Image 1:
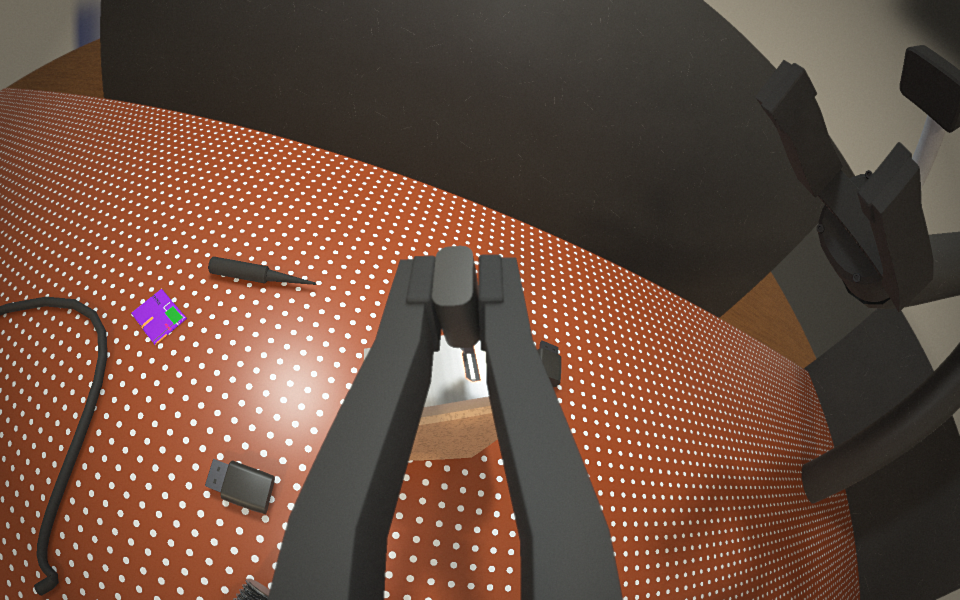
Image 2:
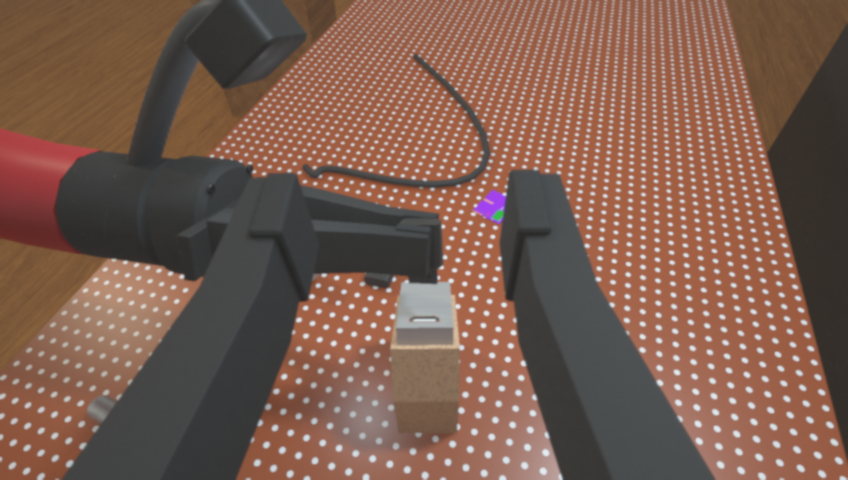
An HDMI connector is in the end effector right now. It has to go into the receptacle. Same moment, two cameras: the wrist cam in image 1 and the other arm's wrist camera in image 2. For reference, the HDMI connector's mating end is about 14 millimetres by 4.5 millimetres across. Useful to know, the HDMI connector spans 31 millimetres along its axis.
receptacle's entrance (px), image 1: (470, 364)
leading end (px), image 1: (467, 334)
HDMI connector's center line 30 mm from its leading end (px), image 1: (453, 275)
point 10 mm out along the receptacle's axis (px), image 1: (468, 351)
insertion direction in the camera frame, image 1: [0.06, 0.58, 0.81]
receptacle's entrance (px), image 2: (424, 318)
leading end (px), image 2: (423, 282)
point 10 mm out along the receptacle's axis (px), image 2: (423, 301)
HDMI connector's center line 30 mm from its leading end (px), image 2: (420, 223)
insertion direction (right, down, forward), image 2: [0.02, 0.93, 0.38]
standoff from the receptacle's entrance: 20.8 mm
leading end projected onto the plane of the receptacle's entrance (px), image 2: (424, 319)
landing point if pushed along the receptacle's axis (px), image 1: (471, 363)
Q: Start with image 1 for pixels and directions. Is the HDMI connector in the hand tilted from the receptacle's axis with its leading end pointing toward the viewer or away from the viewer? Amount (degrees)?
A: away, 1 deg
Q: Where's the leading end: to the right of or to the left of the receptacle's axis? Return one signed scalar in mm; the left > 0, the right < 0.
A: -0.2
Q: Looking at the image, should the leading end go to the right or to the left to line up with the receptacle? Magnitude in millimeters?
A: left, 0.2 mm
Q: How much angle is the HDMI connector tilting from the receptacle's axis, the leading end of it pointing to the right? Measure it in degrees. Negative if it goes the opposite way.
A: +3
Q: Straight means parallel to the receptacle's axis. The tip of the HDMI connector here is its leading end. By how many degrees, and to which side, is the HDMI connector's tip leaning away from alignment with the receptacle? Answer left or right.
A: 3 degrees, right
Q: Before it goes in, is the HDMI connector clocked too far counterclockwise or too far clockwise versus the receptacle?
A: clockwise
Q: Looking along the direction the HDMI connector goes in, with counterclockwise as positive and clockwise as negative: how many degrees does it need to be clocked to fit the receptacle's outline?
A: 11°
